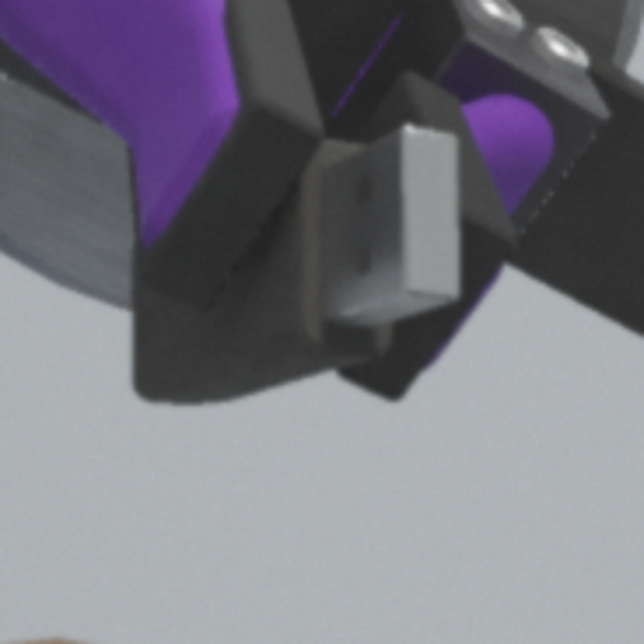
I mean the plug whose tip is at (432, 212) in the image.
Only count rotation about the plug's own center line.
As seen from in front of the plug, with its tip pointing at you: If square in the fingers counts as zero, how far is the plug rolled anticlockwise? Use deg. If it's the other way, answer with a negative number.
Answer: 20

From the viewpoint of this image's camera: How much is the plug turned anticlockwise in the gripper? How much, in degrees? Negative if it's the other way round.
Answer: 20
